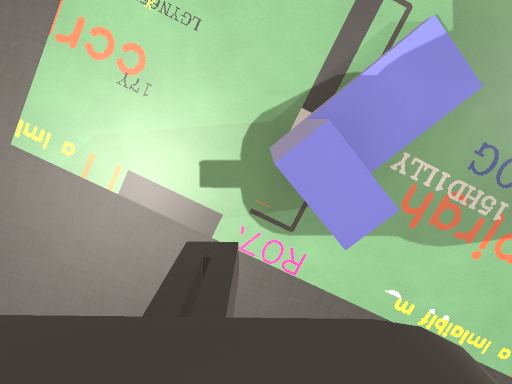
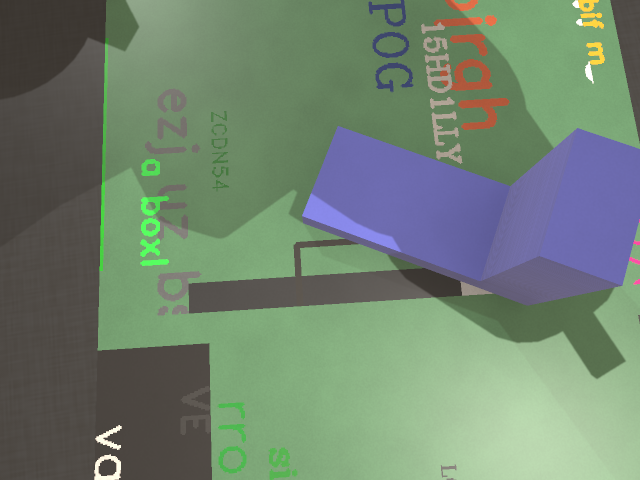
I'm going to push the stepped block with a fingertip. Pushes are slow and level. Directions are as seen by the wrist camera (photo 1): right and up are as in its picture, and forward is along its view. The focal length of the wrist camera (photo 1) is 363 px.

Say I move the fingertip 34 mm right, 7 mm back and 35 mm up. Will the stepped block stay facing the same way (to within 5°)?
No.

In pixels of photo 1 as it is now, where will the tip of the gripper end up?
(304, 167)
